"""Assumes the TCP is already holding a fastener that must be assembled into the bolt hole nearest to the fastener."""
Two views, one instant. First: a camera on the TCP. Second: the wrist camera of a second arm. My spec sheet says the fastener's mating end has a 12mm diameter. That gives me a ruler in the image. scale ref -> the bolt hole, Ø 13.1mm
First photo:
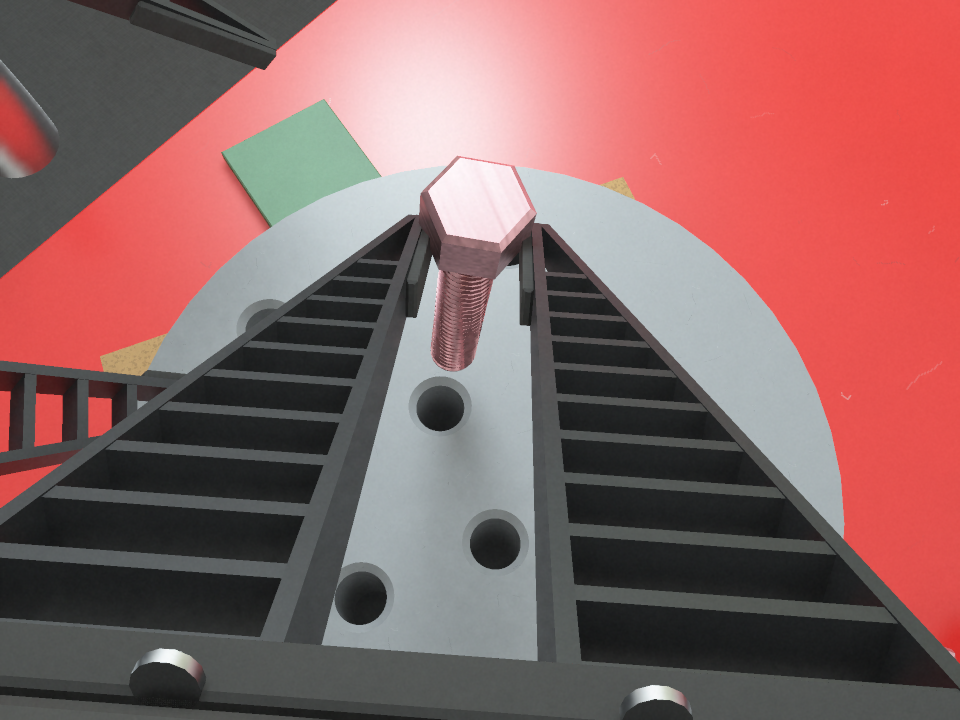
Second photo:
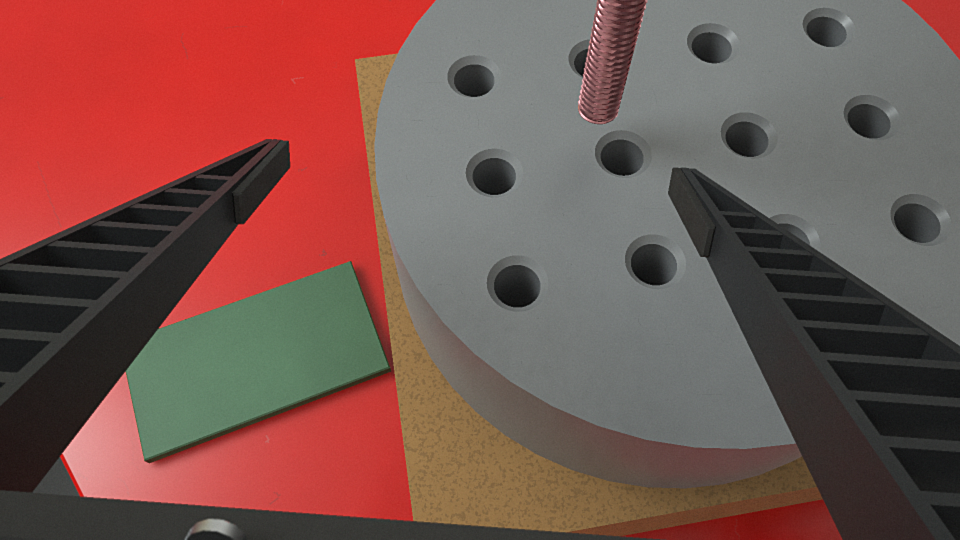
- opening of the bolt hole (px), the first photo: [440, 405]
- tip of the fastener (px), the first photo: [452, 351]
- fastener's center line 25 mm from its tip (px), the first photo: [459, 311]
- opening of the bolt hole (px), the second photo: [623, 153]
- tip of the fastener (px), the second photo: [597, 109]
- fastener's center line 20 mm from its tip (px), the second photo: [609, 58]
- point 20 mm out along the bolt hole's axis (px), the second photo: [635, 112]
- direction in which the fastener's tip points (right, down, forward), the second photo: [-0.01, 0.49, 0.87]
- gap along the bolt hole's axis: 14 mm
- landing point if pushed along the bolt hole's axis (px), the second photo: [591, 138]
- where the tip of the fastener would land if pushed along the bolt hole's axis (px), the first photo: [453, 370]
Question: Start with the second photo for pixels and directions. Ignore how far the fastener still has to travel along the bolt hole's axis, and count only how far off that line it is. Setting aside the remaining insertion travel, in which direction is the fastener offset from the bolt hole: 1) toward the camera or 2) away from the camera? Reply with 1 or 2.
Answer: 2
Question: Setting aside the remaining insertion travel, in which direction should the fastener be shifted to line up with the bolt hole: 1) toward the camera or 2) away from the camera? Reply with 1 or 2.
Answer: 1
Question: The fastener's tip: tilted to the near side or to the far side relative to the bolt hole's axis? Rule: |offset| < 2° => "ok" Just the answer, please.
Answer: near side
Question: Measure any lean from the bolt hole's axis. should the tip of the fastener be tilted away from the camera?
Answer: yes
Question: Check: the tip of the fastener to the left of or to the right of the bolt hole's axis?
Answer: left
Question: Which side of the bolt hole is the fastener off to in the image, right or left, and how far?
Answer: Left, 10 mm
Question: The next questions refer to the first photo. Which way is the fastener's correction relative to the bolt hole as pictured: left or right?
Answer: Left
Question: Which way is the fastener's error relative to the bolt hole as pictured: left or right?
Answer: Right
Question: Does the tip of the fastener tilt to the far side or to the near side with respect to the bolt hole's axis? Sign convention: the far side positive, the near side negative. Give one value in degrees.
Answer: 0
